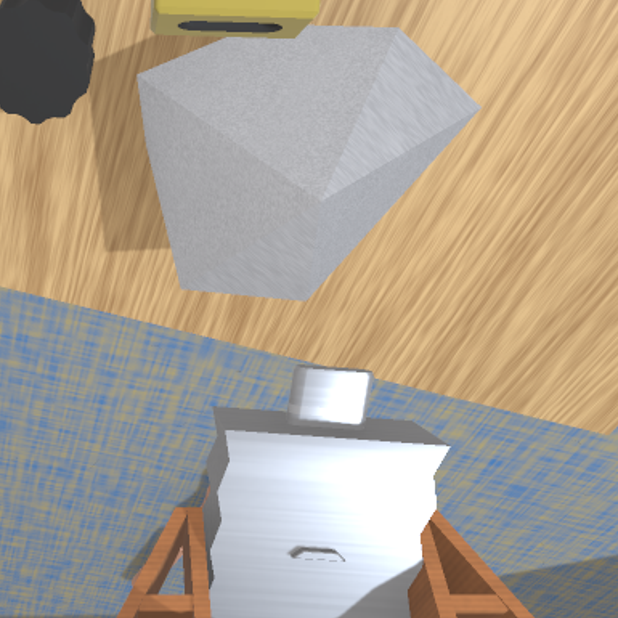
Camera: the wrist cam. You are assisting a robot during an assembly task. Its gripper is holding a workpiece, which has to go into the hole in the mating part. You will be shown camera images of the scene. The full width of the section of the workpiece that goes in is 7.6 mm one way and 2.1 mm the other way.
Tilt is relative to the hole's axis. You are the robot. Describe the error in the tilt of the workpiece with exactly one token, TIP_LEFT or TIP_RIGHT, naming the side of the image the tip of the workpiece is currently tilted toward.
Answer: TIP_RIGHT
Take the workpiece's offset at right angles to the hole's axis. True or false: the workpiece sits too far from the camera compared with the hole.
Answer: True
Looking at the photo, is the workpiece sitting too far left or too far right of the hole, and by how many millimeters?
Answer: Too far right, 11.6 mm
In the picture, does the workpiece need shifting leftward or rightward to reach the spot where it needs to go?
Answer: It needs shifting leftward.
